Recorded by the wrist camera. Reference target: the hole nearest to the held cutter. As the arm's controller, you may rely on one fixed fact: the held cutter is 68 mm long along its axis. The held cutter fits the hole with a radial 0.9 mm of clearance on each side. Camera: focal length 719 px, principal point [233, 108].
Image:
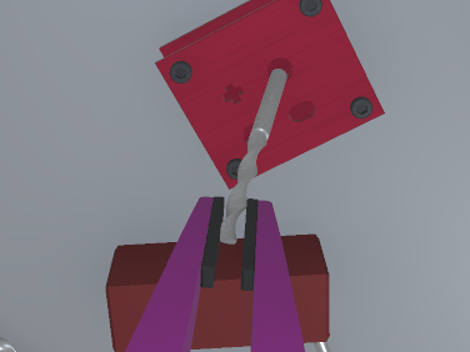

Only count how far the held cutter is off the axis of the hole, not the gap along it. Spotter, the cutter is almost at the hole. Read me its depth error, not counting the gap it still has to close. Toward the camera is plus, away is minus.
-0.8 mm
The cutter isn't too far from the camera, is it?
Yes, it is.
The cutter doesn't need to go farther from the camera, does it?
No, it doesn't.
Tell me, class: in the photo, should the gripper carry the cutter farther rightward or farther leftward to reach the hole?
It should carry it farther rightward.
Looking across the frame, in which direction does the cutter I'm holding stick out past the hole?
To the left.
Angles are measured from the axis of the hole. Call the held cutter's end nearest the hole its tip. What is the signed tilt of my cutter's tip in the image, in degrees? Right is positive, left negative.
18°
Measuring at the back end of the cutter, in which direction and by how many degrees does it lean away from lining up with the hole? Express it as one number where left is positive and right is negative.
+18°
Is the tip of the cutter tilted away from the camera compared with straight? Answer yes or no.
no
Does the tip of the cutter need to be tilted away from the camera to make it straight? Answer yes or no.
yes
